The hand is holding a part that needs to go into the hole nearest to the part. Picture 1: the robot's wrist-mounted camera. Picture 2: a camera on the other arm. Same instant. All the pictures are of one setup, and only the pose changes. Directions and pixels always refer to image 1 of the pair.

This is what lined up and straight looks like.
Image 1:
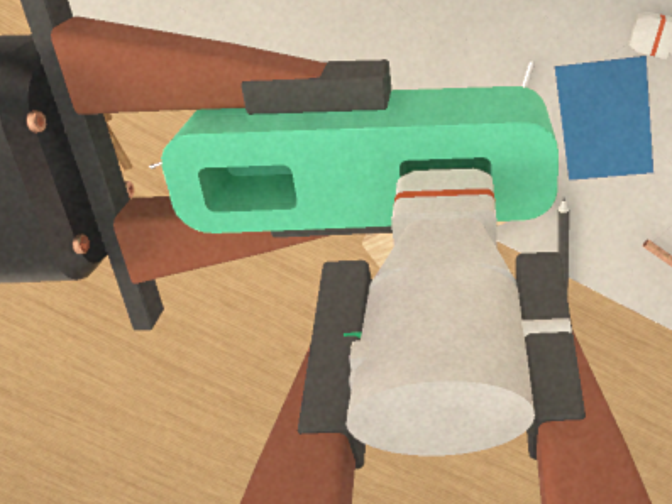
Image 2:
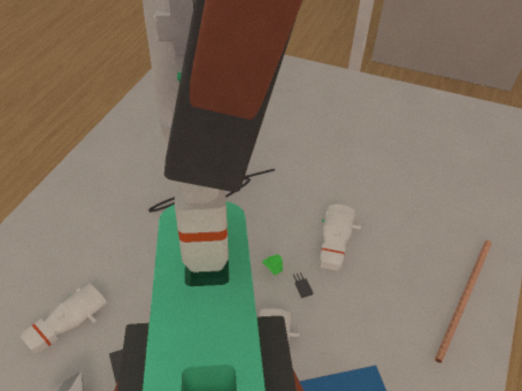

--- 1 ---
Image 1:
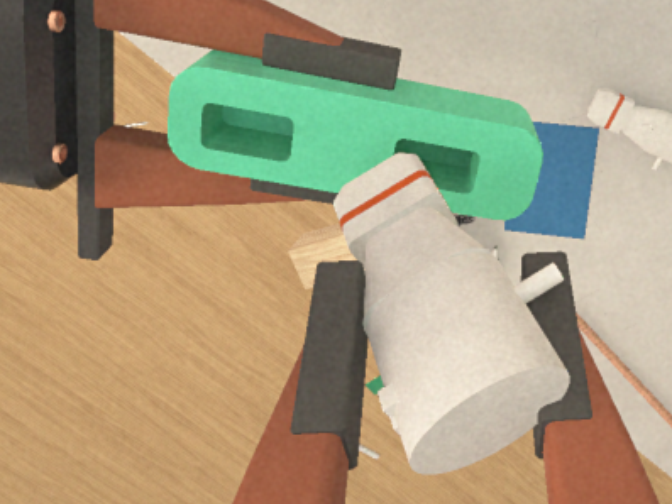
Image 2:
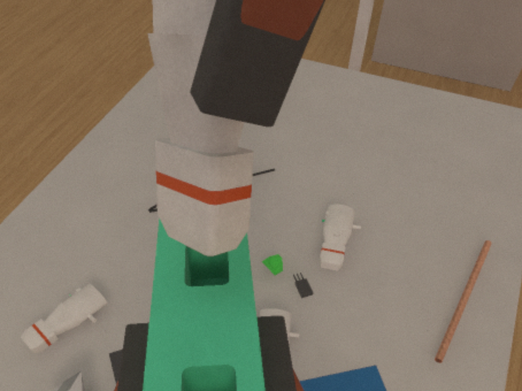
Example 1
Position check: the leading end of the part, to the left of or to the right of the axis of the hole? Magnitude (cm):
1.32 cm left
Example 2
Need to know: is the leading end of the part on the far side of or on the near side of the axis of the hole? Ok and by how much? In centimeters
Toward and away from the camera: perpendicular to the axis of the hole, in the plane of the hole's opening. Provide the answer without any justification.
0.12 cm to the near side
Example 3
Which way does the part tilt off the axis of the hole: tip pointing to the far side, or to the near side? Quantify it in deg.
6 deg to the near side
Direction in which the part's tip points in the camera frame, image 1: [-0.36, -0.51, 0.78]

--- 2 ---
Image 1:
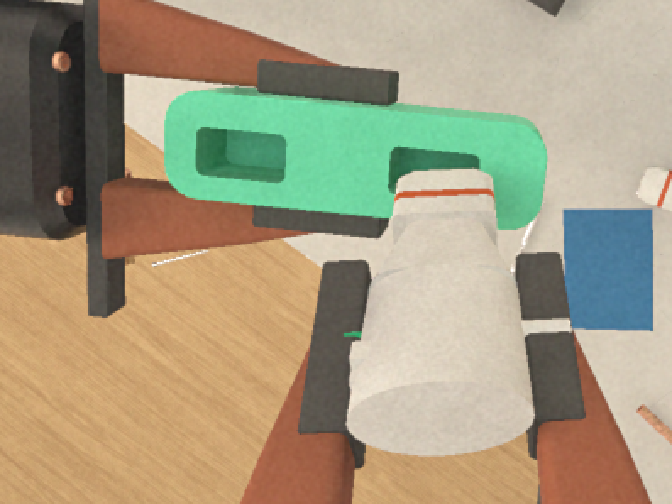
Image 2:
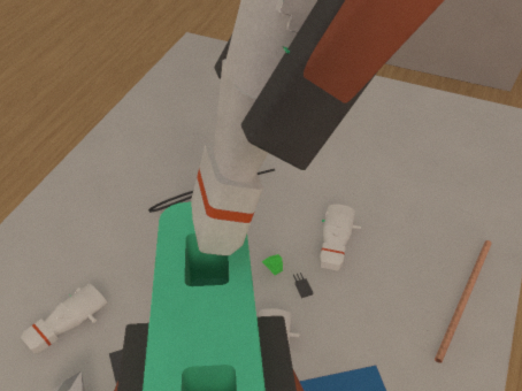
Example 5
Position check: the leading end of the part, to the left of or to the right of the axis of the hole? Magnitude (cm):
0.34 cm right
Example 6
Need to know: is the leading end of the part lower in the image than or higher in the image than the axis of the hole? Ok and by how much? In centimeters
0.21 cm lower
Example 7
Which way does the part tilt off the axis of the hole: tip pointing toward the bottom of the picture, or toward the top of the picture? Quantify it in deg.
18 deg up
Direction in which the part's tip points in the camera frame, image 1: [-0.05, -0.49, 0.87]

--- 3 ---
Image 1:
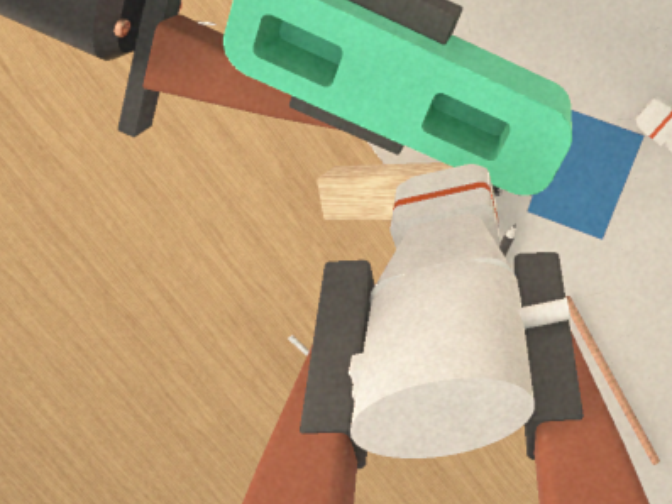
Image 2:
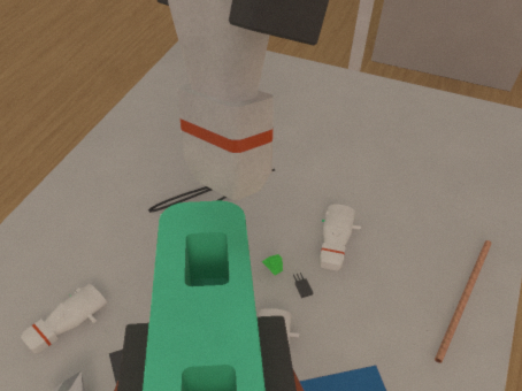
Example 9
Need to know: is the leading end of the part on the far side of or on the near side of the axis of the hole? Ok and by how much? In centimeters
0.68 cm to the far side
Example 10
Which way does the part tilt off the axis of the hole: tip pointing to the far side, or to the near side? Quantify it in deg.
1 deg to the near side
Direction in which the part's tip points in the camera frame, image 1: [-0.05, -0.49, 0.87]

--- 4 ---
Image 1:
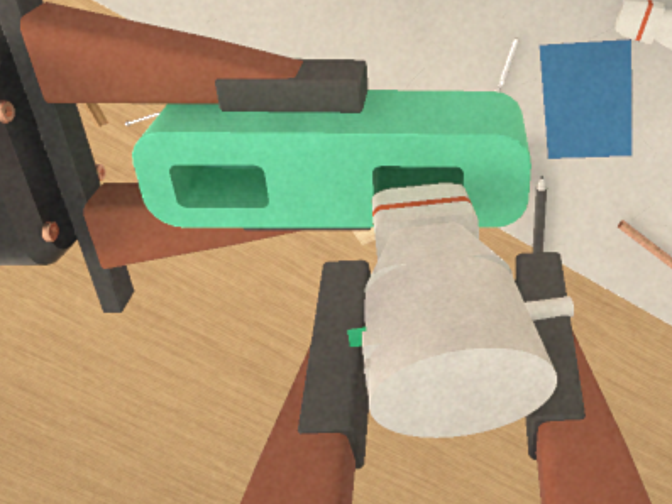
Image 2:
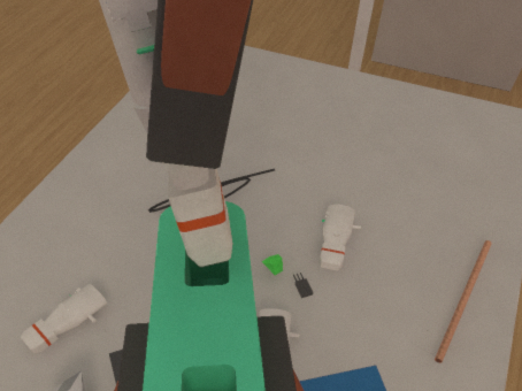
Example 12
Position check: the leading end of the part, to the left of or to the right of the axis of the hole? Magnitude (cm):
0.03 cm right
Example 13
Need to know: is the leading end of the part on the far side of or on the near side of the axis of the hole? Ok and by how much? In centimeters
0.20 cm to the far side
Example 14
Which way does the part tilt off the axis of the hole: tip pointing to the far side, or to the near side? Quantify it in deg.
11 deg to the far side
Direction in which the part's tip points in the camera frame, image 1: [-0.19, -0.37, 0.91]

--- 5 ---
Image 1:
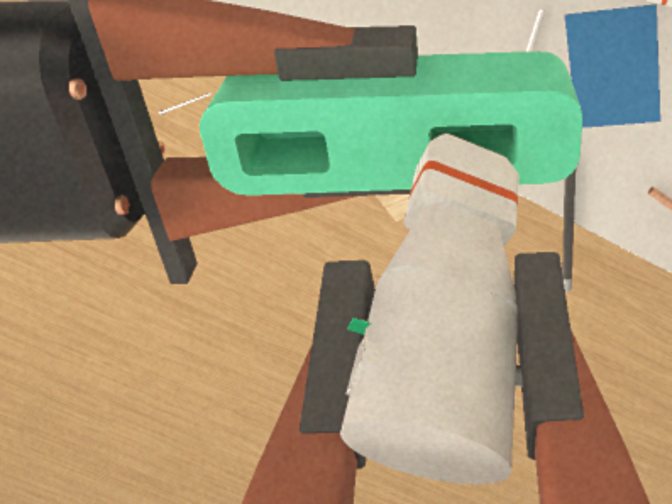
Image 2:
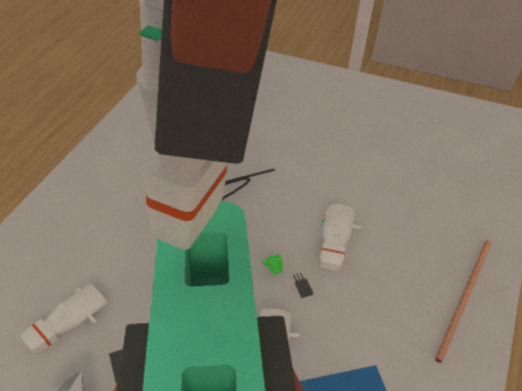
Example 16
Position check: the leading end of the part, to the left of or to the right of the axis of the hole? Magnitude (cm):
0.12 cm left
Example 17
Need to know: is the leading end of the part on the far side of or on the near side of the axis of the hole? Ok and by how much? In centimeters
0.45 cm to the near side
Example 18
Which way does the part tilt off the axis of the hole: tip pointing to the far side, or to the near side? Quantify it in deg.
7 deg to the near side
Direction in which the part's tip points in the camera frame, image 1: [0.06, -0.66, 0.75]
